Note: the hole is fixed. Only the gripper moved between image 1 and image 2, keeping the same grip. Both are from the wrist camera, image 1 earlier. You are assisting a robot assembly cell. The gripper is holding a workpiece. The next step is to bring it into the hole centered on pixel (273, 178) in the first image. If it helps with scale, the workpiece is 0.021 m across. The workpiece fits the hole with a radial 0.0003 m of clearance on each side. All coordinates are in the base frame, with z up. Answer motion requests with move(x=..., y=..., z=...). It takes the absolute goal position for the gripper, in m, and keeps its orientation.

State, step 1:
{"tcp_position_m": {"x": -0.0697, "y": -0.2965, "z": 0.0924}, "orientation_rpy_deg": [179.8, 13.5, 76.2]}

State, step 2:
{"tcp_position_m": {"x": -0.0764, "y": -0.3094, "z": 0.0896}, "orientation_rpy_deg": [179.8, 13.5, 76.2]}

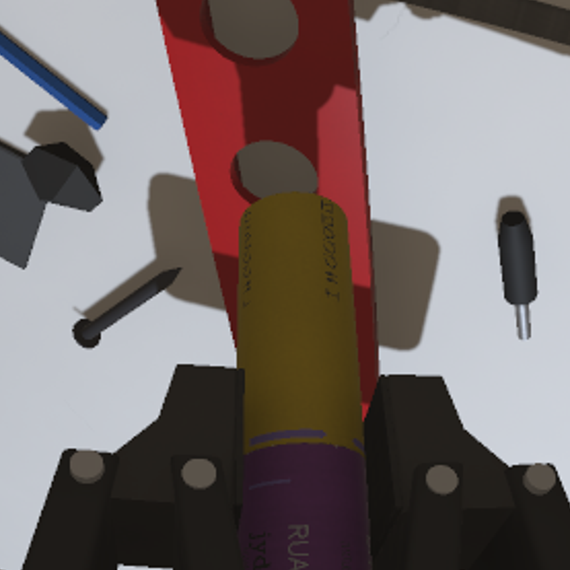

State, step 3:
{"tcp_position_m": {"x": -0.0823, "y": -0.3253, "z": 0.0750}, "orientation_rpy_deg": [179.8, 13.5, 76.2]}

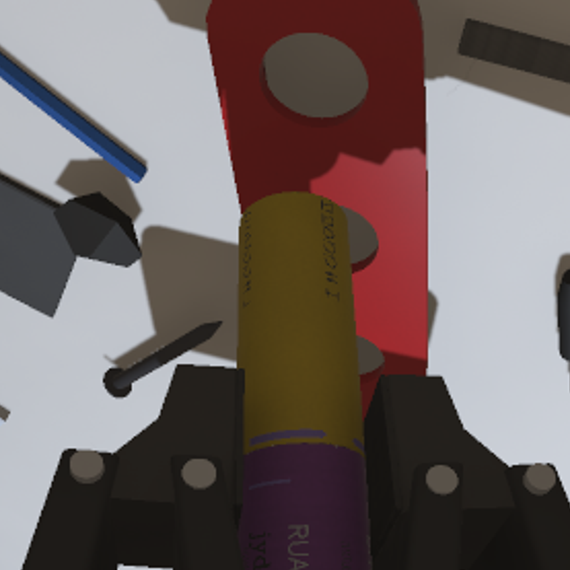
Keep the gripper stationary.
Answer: move(x=-0.0823, y=-0.3253, z=0.0750)
